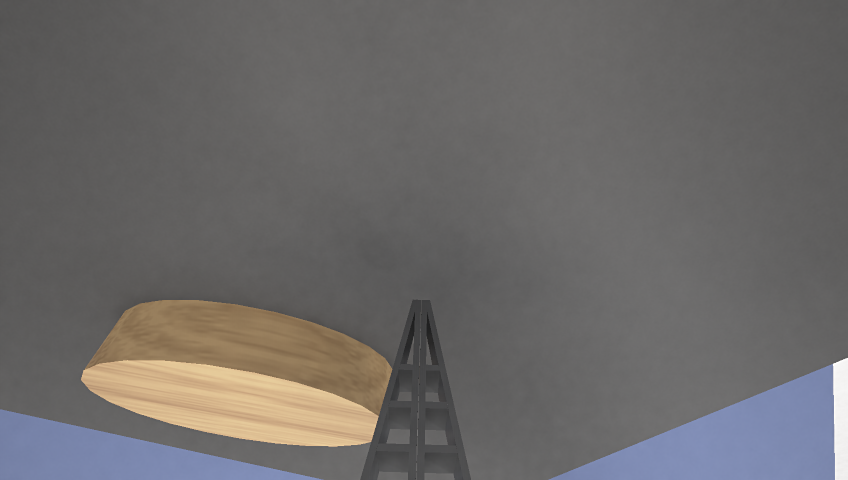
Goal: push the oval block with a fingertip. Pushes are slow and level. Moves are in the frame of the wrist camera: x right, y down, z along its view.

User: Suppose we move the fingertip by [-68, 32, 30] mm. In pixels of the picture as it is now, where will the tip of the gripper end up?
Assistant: [259, 373]

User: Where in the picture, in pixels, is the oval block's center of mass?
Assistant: [256, 378]

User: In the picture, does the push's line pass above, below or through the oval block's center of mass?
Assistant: Through it

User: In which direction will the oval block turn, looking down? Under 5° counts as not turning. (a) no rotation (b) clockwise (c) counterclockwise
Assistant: a
